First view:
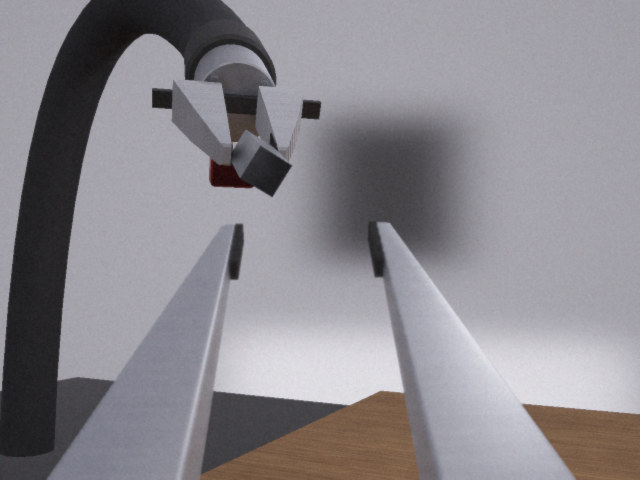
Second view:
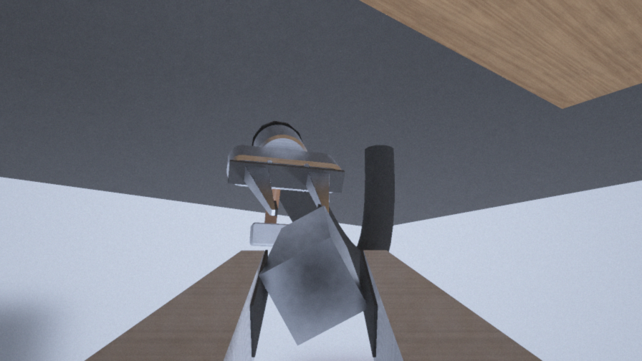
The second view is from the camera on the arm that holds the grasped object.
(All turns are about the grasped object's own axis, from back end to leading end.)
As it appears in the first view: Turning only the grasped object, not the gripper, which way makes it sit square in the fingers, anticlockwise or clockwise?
anticlockwise
